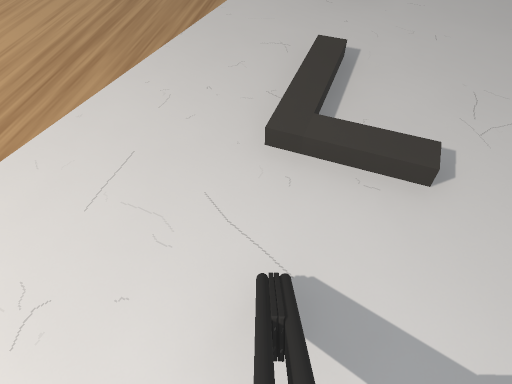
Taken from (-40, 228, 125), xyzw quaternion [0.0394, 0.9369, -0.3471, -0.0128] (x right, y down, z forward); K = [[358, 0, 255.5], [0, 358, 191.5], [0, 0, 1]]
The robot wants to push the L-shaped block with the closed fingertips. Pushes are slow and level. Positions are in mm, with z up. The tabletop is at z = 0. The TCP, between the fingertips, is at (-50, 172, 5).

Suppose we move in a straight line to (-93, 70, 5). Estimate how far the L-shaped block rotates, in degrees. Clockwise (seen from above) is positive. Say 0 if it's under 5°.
0
